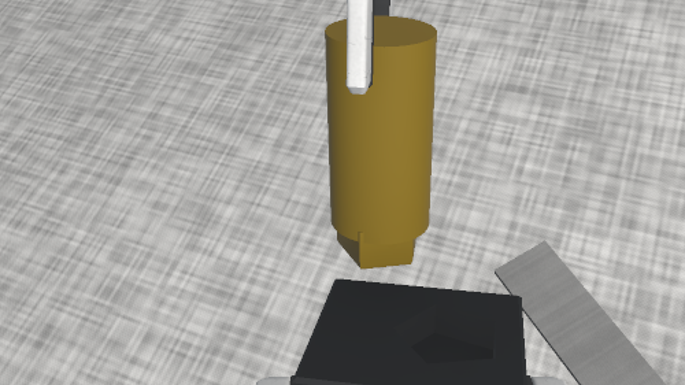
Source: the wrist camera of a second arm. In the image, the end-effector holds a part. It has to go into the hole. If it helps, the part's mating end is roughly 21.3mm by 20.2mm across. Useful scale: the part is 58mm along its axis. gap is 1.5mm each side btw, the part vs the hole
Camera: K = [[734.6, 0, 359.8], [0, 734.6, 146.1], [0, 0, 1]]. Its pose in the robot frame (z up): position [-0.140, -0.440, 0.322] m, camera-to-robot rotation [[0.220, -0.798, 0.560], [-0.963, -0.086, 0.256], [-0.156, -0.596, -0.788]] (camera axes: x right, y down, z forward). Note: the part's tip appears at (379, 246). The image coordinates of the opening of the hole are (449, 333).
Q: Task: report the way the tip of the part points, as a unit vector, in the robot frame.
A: [-0.45, 0.03, -0.89]

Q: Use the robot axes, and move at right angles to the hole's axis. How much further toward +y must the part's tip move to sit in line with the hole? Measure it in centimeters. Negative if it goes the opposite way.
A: -2.2

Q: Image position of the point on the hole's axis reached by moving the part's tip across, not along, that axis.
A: (451, 296)

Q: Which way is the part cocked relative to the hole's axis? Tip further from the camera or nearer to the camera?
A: Further

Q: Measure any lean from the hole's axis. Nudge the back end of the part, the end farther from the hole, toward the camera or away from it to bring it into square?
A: Away from it

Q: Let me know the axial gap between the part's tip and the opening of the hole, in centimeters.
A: 1.0 cm

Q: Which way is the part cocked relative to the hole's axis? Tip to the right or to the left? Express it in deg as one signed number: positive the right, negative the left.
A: 0.3

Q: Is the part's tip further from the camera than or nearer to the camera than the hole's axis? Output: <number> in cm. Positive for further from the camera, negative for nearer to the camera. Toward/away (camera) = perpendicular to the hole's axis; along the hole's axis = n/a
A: 2.3

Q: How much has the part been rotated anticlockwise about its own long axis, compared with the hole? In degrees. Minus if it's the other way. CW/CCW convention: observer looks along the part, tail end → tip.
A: 0.9

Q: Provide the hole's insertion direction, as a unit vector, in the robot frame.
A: [-0.58, 0.01, -0.82]

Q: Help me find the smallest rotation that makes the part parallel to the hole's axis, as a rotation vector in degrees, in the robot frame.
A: [-1, 9, 1]

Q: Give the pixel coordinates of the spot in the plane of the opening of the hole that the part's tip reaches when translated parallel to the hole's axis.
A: (379, 280)

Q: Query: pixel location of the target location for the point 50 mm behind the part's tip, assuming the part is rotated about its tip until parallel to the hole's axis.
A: (383, 54)

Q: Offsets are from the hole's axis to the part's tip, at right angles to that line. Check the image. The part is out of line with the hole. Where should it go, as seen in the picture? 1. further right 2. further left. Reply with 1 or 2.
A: 1

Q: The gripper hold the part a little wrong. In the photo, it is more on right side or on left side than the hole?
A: Left side
